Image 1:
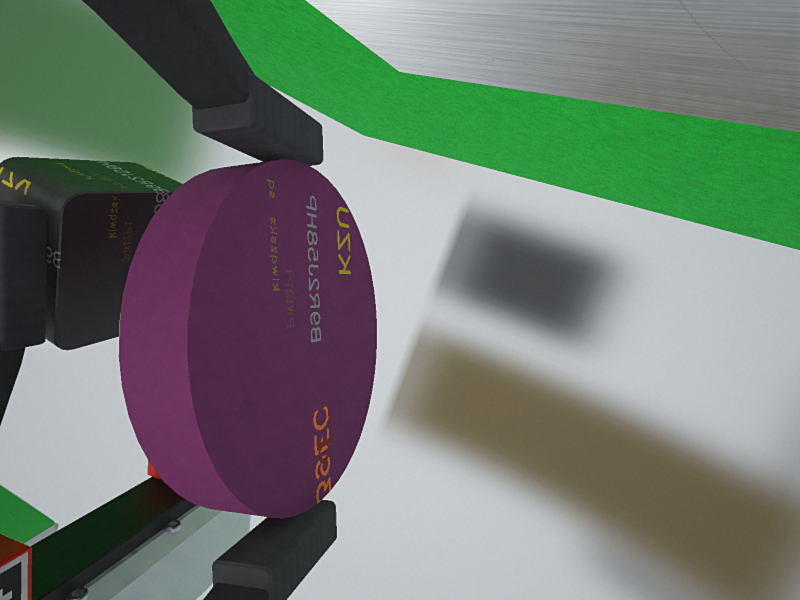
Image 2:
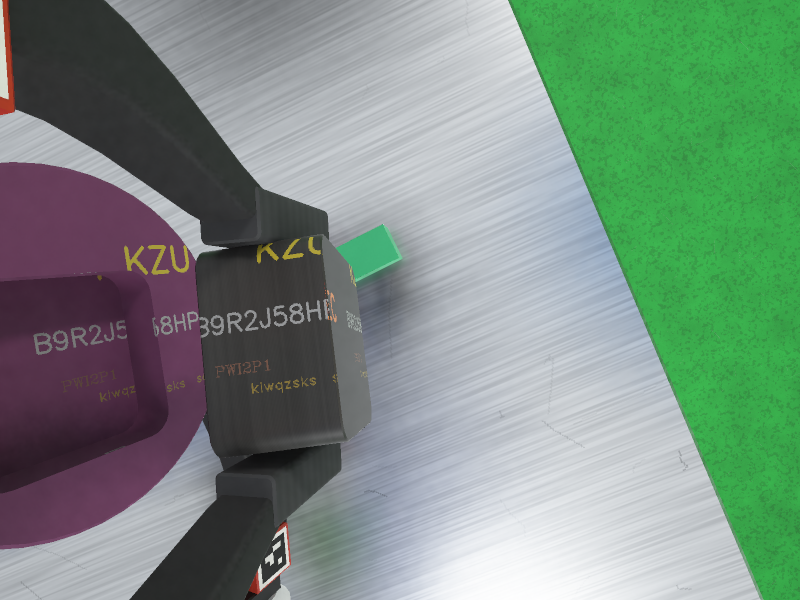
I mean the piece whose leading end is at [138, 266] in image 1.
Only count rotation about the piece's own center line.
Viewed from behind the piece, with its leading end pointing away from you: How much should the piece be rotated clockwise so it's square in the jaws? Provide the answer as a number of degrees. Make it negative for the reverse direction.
-8

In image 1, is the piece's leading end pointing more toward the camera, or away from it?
Toward
